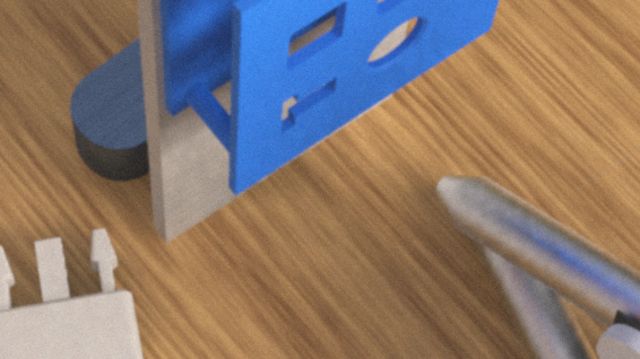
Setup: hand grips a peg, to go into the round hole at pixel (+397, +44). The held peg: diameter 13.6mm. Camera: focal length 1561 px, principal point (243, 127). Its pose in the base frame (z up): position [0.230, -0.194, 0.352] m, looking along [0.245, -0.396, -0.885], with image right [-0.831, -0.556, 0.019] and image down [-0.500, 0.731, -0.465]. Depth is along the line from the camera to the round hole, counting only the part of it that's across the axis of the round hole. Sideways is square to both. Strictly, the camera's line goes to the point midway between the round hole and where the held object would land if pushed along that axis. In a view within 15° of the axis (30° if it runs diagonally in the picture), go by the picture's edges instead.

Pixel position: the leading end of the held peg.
(443, 185)

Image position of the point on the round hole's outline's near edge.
(389, 35)

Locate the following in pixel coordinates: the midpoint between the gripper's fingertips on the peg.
(633, 307)

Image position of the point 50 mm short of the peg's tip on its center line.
(620, 297)

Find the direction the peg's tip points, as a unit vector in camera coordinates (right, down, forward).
[-0.68, -0.46, 0.56]

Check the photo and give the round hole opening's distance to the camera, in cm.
30.9 cm

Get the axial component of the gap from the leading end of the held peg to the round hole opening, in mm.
10.4 mm

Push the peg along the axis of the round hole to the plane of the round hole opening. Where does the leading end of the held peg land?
(415, 152)

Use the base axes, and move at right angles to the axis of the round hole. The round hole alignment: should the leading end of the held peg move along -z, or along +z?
+z

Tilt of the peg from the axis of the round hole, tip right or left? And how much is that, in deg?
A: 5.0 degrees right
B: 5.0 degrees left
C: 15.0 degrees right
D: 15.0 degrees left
D

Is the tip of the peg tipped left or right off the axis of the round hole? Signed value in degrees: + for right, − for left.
-15.0

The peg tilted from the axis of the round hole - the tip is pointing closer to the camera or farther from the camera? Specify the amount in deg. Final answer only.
farther, 12.7 degrees

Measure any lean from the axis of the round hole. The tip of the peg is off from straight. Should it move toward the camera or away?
toward

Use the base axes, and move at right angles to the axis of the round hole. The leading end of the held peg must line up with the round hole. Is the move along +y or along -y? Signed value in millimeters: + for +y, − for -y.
13.3

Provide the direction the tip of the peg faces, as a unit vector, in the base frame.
[0.94, -0.18, -0.30]

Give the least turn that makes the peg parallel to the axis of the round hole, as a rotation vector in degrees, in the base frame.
[-6, -16, -9]

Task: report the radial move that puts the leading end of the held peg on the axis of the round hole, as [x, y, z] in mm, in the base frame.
[4.8, 13.3, 63.4]

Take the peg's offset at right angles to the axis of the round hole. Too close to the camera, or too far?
Too far.

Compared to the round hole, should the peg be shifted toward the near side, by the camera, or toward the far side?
Toward the near side, 63.7 mm.

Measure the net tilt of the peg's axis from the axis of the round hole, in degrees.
19.5 degrees
